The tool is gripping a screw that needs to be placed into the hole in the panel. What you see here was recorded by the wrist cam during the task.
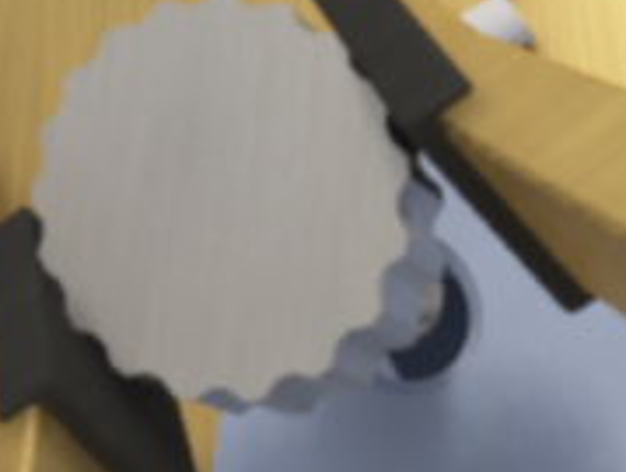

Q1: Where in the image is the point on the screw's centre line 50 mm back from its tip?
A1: (215, 188)

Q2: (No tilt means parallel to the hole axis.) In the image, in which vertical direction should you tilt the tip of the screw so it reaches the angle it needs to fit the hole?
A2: Down

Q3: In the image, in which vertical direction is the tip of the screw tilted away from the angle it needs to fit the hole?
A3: Up

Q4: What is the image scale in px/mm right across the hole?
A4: 8.0

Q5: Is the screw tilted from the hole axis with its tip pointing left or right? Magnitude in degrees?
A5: Left, 1.1°

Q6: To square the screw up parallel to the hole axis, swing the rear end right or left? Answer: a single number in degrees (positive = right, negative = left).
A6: -1.1

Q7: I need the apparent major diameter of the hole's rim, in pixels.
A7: 144 px

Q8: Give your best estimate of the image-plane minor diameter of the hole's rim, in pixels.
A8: 128 px

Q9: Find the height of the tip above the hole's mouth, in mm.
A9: 6.3 mm

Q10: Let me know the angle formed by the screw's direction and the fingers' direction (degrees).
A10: 56.2°

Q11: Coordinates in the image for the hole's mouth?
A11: (396, 306)

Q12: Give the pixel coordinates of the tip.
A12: (377, 284)

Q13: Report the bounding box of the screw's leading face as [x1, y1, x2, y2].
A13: [319, 223, 439, 348]

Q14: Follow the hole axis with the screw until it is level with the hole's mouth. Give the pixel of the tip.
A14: (395, 296)
